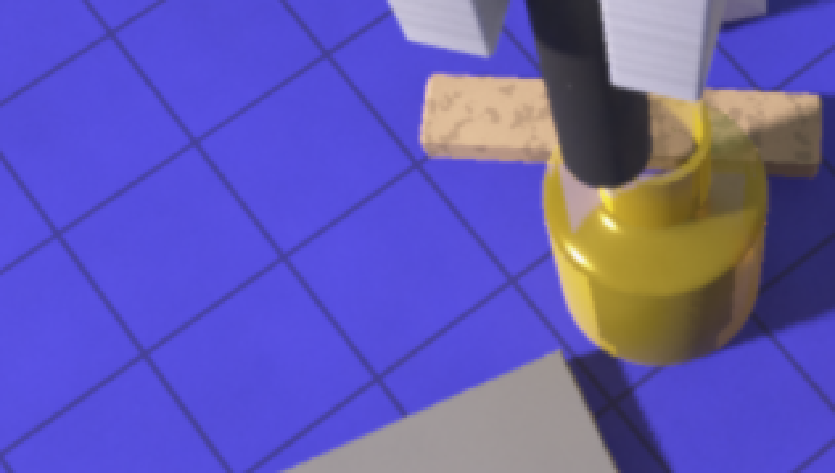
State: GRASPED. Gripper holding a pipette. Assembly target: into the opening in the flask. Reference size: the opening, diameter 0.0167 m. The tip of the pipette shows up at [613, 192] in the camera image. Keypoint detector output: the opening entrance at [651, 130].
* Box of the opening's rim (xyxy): [600, 85, 701, 176]
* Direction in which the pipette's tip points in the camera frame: [0.00, 0.24, 0.97]
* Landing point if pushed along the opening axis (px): [617, 218]

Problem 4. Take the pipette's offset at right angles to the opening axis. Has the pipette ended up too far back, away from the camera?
No

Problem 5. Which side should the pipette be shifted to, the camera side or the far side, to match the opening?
The far side, 15 mm.

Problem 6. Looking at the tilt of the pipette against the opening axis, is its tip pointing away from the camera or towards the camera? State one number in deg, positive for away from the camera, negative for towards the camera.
3.3

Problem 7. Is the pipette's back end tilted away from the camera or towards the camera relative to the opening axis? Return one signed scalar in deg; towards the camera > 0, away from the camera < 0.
3.3

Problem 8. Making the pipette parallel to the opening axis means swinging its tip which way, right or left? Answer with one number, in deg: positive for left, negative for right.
0.3
